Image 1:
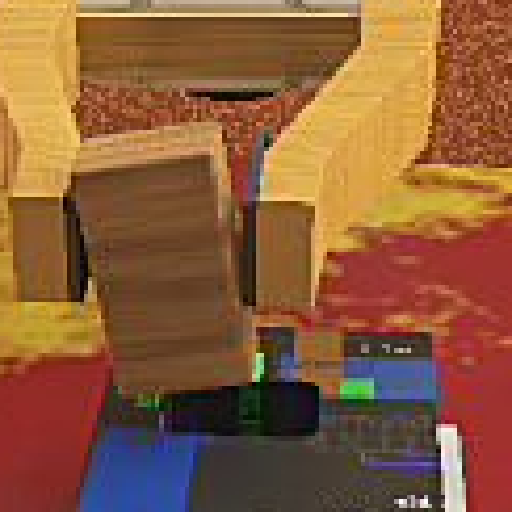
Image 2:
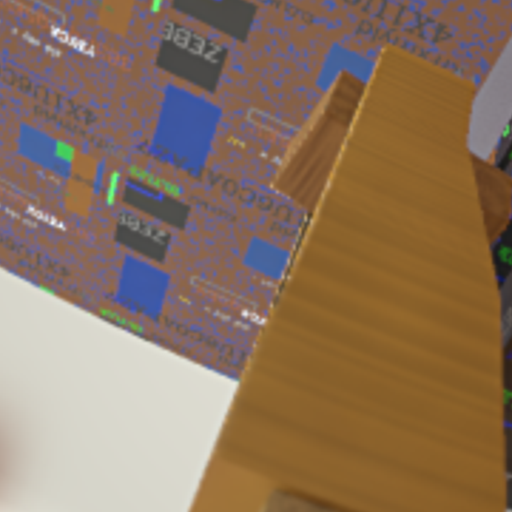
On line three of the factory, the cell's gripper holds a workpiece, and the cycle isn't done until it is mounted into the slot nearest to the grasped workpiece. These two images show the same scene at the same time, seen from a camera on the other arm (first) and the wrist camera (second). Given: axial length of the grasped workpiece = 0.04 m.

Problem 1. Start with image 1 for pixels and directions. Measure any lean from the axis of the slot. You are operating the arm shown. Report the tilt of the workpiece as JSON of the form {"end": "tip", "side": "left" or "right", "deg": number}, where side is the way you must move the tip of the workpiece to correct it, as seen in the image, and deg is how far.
{"end": "tip", "side": "left", "deg": 9}

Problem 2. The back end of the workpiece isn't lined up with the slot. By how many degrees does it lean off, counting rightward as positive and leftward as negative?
-9°

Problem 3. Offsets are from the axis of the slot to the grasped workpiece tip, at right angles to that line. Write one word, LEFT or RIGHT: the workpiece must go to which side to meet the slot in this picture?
RIGHT
